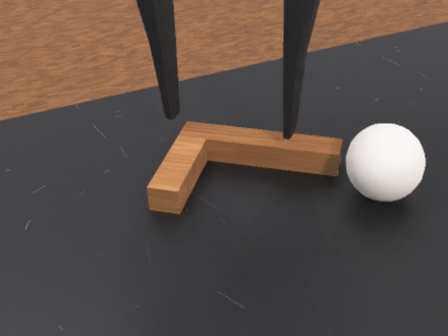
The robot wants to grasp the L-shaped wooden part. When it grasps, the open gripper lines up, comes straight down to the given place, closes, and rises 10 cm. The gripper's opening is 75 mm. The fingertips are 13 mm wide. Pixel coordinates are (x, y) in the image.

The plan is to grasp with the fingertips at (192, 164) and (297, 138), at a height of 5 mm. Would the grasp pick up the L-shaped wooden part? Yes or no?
No
